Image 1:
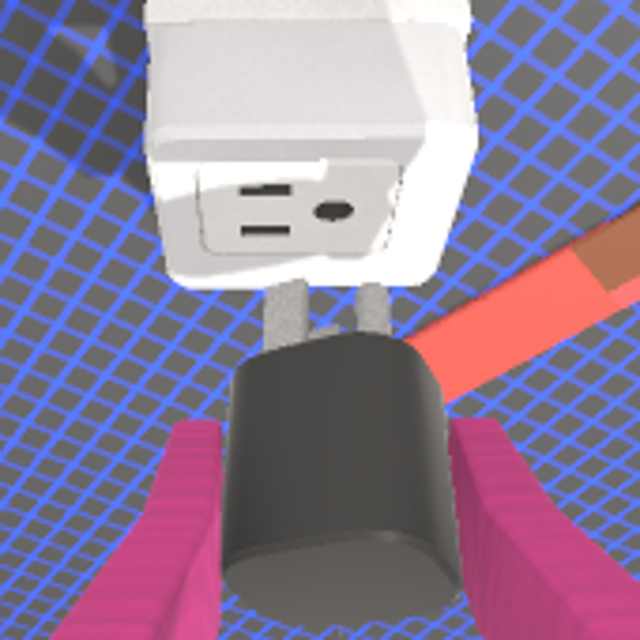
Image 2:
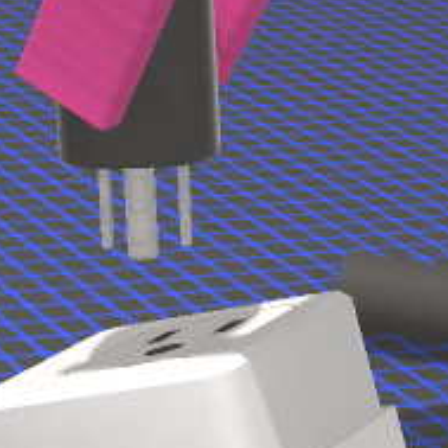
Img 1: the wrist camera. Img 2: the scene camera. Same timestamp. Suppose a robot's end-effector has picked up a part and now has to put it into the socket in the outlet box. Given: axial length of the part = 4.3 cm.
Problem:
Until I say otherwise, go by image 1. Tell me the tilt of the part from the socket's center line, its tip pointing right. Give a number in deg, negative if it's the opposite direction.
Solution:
2.0
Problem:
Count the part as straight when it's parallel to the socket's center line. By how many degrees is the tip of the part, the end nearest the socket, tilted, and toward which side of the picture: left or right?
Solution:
2.0° to the right
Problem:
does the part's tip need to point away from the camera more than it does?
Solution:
no
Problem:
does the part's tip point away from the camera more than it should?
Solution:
yes
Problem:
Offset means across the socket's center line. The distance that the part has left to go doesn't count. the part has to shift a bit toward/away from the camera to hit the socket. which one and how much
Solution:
away, 1 mm
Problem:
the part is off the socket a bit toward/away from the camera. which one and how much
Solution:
toward, 1 mm
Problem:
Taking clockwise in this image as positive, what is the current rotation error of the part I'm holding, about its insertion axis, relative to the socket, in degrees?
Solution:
-26.1°
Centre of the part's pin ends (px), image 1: [335, 298]
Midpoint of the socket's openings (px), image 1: [297, 211]
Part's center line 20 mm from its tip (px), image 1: [337, 415]
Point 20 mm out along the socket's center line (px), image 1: [301, 327]
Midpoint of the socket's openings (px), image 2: [181, 339]
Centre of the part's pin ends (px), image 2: [145, 250]
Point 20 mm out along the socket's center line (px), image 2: [149, 219]
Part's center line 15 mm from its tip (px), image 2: [140, 157]
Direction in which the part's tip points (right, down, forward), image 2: [0.05, 1.00, 0.06]
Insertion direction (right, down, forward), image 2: [0.25, 0.97, 0.00]
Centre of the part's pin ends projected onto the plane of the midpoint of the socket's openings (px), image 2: [171, 347]
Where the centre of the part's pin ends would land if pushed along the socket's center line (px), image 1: [330, 207]
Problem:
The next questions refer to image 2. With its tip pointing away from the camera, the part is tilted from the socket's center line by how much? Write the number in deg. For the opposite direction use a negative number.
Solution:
3.9
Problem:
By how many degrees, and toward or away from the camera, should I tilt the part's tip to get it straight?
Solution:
3.9 degrees, toward the camera.
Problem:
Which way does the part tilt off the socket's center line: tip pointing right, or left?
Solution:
Left
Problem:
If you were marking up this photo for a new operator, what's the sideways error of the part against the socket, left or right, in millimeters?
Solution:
Left, 2 mm
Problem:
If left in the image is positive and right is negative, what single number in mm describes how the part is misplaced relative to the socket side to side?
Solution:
+2 mm
